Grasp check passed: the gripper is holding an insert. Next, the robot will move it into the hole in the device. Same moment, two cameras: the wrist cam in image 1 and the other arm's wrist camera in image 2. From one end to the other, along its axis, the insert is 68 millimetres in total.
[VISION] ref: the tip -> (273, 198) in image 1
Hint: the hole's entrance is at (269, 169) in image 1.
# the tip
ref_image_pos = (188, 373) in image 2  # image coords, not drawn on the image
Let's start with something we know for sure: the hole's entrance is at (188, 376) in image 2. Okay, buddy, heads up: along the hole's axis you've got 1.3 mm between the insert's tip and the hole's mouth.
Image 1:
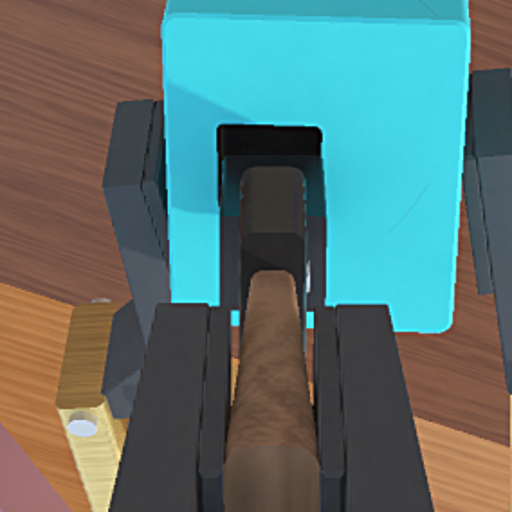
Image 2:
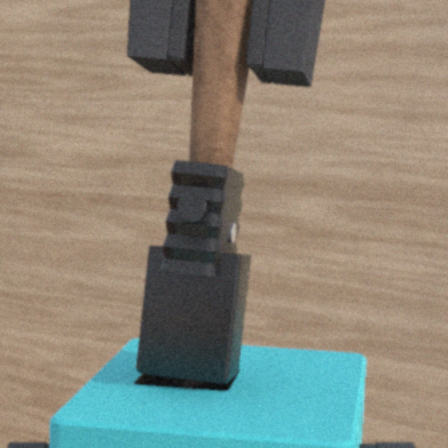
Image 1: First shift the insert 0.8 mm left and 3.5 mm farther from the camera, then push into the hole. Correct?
No. That move goes the wrong way. Tilt the insert's rear end 2.3 degrees left and 8.3 degrees farther from the camera, pivoting on its tip. Shift the insert 0.8 mm left and 3.5 mm closer to the camera. Then slide it straight in.
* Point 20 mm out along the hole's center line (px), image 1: (259, 264)
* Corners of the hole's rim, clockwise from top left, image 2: (152, 362), (239, 368), (227, 391), (133, 384)
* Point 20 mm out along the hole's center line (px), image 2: (193, 236)
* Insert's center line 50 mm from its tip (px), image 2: (227, 13)
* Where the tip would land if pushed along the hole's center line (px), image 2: (187, 382)
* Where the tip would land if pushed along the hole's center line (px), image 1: (273, 192)
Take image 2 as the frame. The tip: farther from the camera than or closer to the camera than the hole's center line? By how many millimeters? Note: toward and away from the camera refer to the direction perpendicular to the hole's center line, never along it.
Closer, 3.6 mm
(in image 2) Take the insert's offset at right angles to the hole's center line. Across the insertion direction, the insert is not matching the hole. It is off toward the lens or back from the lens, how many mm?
Toward the lens, 3.6 mm.
